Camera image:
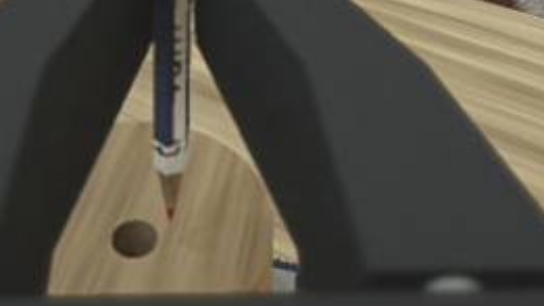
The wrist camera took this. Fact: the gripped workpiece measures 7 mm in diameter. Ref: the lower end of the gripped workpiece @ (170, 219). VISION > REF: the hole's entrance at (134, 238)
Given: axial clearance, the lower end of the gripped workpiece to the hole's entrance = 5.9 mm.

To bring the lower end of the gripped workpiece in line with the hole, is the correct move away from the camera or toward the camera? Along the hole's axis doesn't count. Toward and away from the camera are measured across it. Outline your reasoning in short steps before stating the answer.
Leading end at (170, 219), hole at (134, 238)
Gap along the axis ≈ 5.9 mm
Pushed straight in, it lands at (170, 243)
Its miss has a component of 6.4 px toward the camera
Scale that way ≈ 4.12 px/mm
Offset = 6.4 / 4.12 = 1.6 mm
=> away
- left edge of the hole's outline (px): (111, 239)
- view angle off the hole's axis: 45 degrees
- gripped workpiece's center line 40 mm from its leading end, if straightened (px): (169, 38)
